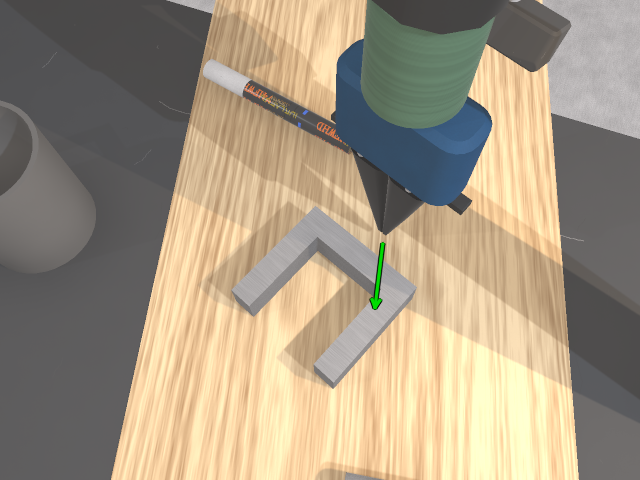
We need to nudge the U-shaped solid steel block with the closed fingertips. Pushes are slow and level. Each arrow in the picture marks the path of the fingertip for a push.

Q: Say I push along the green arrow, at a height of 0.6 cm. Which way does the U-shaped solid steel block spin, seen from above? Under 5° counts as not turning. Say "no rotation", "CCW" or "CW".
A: CW

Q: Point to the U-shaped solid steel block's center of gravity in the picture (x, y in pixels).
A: (332, 285)
